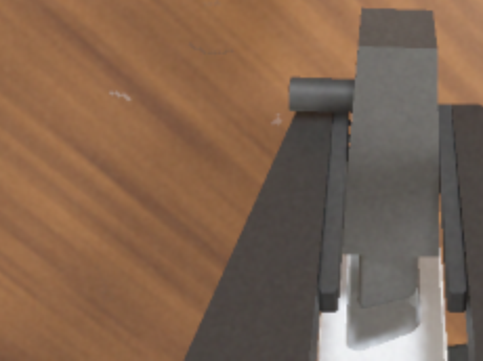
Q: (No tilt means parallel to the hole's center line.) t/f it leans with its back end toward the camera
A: false

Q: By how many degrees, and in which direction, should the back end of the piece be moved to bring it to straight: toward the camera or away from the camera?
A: 11°, toward the camera

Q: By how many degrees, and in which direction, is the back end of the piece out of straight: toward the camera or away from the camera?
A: 11°, away from the camera

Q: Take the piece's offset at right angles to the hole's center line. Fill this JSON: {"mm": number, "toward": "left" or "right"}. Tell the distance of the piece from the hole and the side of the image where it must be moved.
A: {"mm": 0.7, "toward": "left"}

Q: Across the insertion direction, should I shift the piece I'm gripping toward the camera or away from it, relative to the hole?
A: I should shift it toward the camera.

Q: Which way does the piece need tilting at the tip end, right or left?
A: Right

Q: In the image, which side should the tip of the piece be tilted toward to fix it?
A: Right

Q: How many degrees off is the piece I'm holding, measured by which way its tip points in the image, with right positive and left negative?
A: -2°
